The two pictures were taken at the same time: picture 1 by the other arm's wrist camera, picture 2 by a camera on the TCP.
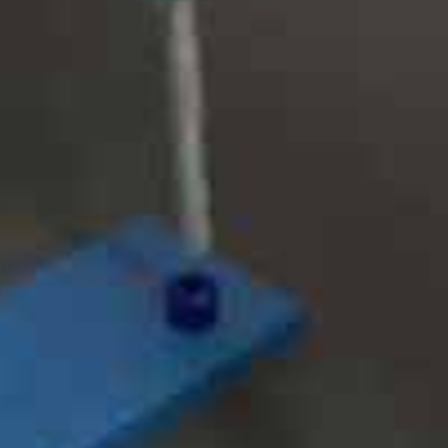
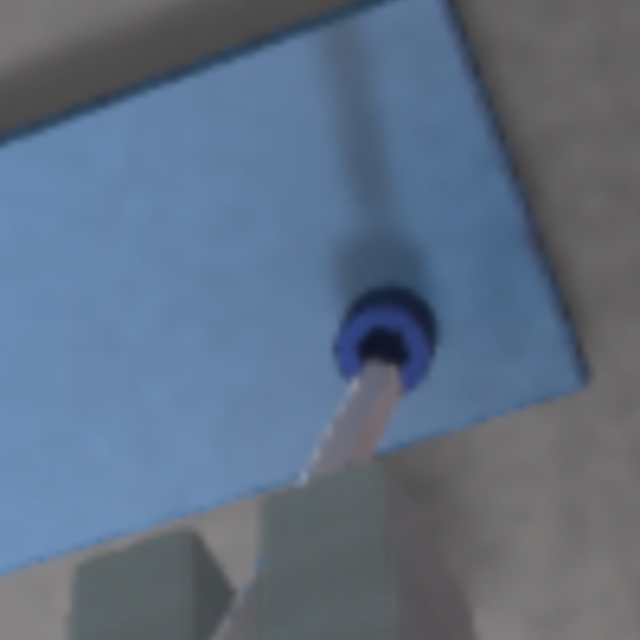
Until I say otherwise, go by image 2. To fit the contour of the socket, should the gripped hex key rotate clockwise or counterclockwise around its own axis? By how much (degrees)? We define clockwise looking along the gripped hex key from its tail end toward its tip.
Can't tell exactly from this view: somewhere between 27.0 degrees clockwise and 5.0 degrees counterclockwise. I'd look again from closer, or from another side.

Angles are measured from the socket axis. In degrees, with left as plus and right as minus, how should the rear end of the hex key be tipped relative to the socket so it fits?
-1.9°

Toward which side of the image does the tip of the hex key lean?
Right
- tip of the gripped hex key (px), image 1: (195, 250)
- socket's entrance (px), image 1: (192, 284)
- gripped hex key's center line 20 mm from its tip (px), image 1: (186, 125)
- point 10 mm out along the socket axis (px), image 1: (190, 226)
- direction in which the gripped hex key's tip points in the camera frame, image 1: [0.04, 0.83, 0.55]
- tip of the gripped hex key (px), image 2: (379, 384)
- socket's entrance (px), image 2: (382, 352)
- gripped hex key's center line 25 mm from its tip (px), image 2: (328, 485)
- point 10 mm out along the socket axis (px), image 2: (368, 389)
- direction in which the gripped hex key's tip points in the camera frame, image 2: [0.19, -0.25, 0.95]
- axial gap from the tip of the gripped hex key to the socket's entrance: 6.3 mm
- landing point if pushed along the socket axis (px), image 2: (387, 360)
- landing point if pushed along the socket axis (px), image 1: (196, 286)

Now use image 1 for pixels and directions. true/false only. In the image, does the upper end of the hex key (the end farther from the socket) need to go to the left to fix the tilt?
false
